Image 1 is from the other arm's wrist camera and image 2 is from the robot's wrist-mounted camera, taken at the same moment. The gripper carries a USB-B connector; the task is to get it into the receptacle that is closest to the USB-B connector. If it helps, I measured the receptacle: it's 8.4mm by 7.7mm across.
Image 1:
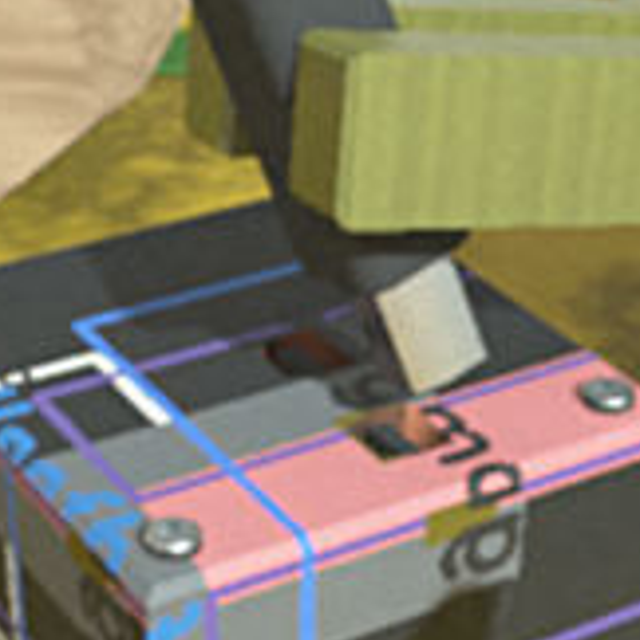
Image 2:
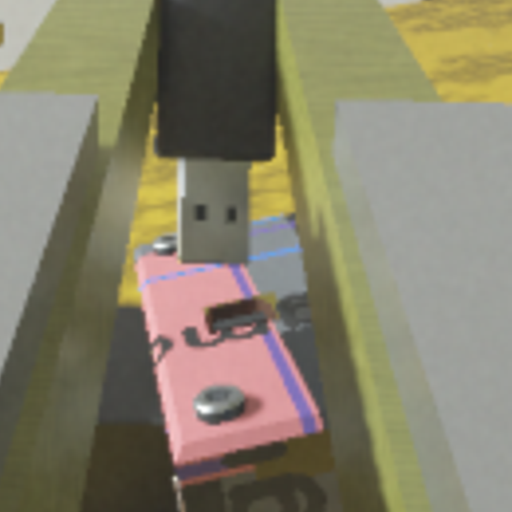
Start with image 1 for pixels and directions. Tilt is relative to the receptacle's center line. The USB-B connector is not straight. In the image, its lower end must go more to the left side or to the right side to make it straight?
left
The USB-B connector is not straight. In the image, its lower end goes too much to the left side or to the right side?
right
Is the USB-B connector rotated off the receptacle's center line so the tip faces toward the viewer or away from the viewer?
toward
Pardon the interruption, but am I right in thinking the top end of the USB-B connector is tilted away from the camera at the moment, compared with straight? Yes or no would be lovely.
Yes
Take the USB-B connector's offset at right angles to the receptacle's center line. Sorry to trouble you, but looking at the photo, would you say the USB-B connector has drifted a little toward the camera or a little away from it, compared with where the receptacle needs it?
toward
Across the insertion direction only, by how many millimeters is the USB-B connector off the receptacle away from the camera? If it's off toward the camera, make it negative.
-0.9 mm
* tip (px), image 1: (431, 369)
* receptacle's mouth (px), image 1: (397, 432)
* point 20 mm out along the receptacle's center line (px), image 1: (407, 240)
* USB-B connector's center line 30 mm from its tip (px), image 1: (315, 68)
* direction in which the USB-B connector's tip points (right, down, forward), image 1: [0.34, 0.79, 0.51]
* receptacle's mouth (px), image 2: (238, 314)
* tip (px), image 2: (210, 263)
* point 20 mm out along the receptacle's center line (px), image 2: (208, 153)
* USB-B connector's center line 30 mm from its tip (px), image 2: (217, 13)
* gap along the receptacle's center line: 7.6 mm
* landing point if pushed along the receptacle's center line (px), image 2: (222, 324)
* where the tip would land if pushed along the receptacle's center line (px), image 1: (427, 439)
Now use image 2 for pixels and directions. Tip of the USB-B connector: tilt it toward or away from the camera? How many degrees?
Away, 18°
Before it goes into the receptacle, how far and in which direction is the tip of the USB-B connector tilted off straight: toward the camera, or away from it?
18° toward the camera
